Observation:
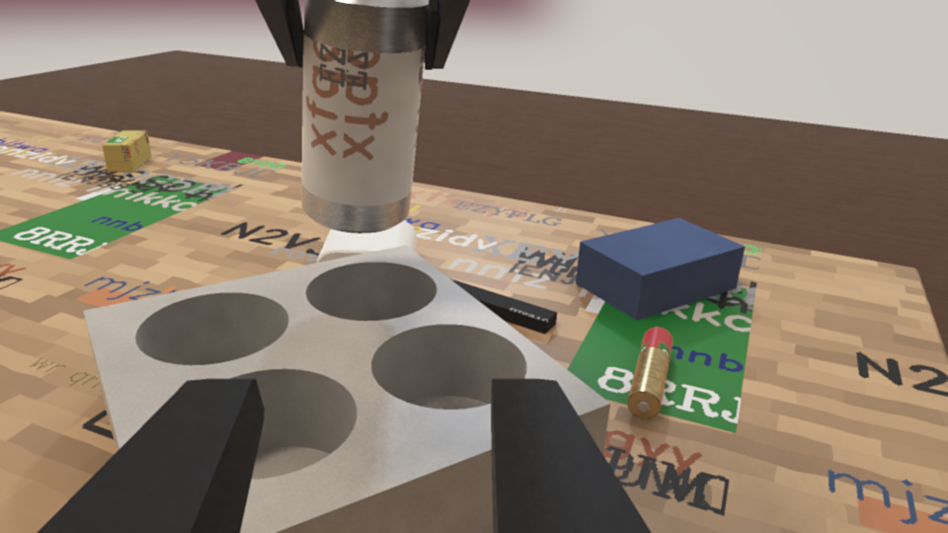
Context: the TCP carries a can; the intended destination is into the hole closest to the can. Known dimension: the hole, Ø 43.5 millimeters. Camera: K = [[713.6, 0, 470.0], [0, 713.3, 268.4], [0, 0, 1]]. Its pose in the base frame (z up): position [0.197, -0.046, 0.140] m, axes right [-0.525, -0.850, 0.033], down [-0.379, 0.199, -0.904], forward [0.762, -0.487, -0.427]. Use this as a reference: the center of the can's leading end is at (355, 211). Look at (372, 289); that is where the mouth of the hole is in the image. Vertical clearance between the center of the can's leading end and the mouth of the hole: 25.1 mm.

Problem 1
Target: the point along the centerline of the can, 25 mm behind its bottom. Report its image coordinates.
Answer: (359, 139)

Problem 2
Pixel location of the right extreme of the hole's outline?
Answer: (436, 286)

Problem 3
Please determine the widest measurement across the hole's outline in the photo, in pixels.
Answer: 131

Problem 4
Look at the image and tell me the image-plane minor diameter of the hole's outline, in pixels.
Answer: 59

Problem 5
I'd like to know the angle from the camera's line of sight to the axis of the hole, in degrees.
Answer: 63

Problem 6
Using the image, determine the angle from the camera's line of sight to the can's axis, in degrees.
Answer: 64

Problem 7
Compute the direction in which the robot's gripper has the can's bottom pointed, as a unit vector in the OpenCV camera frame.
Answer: [-0.13, 0.86, 0.49]

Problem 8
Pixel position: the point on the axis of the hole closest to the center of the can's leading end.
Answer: (370, 219)

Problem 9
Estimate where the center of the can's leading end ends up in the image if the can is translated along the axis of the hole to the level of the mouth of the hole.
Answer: (358, 280)

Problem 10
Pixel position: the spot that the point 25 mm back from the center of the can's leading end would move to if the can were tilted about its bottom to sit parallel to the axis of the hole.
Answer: (353, 136)

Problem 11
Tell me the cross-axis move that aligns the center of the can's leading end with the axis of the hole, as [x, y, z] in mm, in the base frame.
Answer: [-7.9, -1.5, 0.0]

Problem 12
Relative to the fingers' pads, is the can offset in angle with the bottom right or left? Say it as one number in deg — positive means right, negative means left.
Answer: -5

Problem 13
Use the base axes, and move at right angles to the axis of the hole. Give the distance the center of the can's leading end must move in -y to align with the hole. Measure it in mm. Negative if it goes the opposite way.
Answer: +1.5

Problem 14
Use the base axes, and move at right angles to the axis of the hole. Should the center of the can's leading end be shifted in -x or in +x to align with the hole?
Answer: -x

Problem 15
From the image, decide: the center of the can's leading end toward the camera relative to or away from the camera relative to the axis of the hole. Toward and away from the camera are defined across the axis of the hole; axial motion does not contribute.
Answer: away

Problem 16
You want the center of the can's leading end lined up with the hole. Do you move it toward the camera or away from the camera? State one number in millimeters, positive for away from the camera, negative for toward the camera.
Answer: -6.7

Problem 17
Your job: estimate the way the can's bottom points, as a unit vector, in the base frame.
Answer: [0.11, 0.04, -0.99]

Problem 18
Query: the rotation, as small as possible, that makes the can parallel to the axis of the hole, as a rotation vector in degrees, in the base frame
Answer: [-2, 7, 0]
